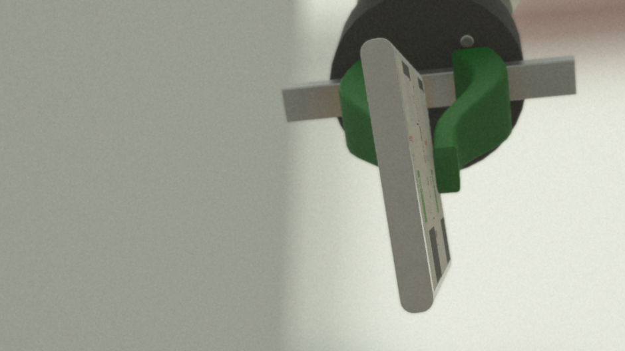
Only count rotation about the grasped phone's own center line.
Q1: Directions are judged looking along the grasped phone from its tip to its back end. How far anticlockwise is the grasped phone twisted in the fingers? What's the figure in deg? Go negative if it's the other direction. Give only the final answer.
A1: 4
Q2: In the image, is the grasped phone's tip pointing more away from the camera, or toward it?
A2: Toward
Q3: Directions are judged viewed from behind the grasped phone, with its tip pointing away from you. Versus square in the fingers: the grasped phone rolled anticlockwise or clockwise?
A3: Clockwise
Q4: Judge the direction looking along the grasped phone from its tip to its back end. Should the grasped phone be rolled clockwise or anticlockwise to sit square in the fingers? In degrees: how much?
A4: Clockwise, 4°
